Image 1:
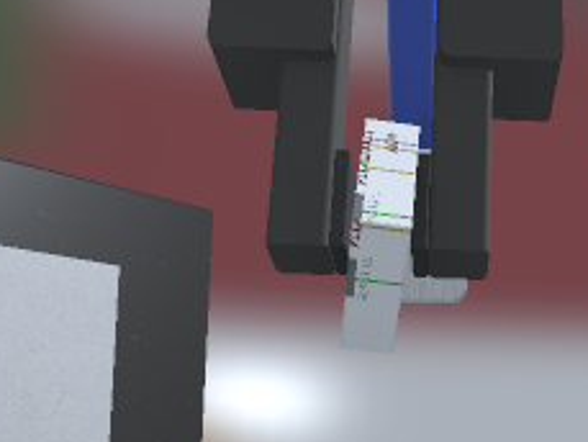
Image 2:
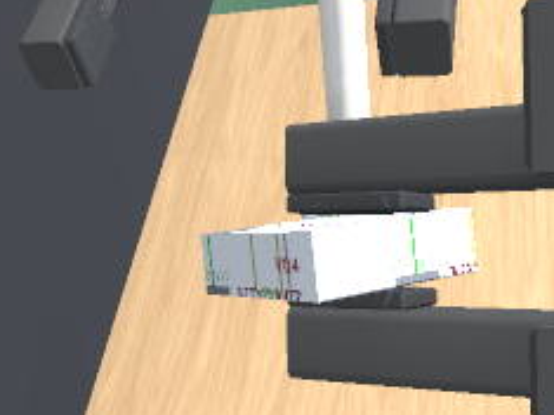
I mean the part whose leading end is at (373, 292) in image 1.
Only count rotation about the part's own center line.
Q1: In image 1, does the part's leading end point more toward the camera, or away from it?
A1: Toward
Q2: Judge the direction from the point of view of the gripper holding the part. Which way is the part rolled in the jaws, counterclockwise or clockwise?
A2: Counterclockwise
